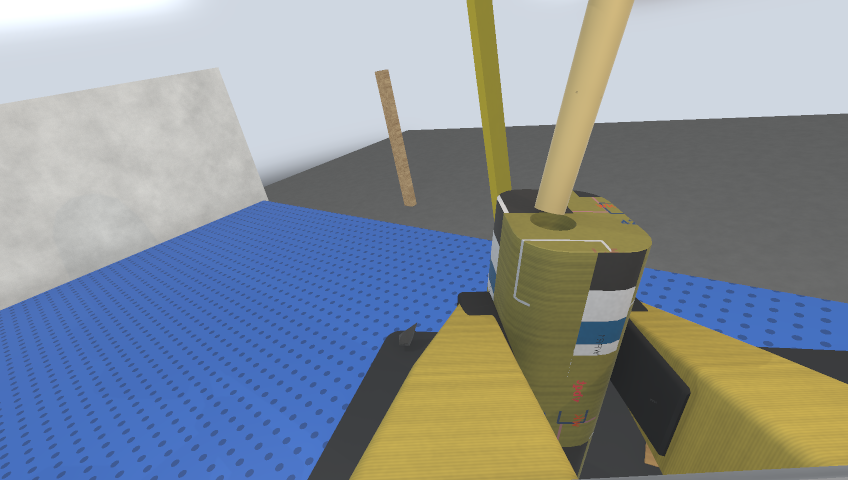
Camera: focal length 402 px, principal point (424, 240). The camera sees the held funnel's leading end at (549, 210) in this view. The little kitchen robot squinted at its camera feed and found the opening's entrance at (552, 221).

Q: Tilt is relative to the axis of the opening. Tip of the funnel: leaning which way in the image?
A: Left
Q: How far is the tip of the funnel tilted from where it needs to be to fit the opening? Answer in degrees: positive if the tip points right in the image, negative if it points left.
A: -6°
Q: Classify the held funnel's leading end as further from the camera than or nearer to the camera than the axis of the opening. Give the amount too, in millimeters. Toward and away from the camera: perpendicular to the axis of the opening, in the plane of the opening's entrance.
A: 2.8 mm further
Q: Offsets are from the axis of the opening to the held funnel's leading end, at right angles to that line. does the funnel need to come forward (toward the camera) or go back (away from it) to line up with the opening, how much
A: forward, 2.8 mm
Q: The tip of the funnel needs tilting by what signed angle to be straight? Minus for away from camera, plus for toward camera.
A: -13°
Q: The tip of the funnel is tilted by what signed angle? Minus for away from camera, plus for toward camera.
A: +13°
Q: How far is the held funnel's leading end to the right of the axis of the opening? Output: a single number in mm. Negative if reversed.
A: -0.9
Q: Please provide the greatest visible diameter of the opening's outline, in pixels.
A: 47
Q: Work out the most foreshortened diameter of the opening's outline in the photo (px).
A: 17
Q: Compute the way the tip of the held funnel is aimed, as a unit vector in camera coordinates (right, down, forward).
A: [-0.20, 0.94, 0.28]
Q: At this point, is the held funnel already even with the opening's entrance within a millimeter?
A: Yes
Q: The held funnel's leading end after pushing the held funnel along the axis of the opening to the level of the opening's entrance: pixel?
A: (548, 214)
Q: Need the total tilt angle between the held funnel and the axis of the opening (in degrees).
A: 14
